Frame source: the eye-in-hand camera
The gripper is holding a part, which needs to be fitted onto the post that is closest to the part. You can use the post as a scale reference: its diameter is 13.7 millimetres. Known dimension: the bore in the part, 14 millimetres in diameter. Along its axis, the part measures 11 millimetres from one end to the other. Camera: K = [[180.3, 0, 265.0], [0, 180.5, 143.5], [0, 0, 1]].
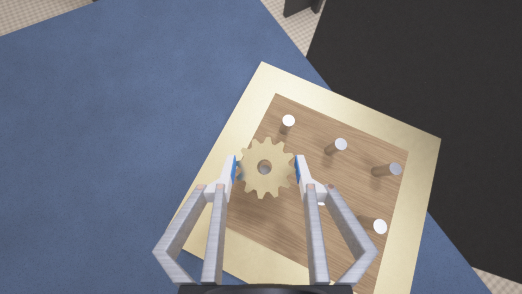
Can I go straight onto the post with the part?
Not yet. Tilt the part's rear end 13 degrees right and 4 degrees toward the top of the picture, pivoting on its bottom. Shift the part 1.0 mm left and 1.9 mm toward the bottom of the picture. Then guide it straight on.
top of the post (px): x=264, y=171
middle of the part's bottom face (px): x=266, y=167
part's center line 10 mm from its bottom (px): x=264, y=167
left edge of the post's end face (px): x=258, y=171
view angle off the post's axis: 7 degrees
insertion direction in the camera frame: [-0.05, 0.26, 0.96]
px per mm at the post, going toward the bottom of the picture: 1.0
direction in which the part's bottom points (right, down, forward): [0.18, 0.18, 0.97]
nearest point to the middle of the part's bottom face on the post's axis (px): x=265, y=169
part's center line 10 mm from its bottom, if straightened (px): x=267, y=166
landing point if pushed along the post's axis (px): x=265, y=169
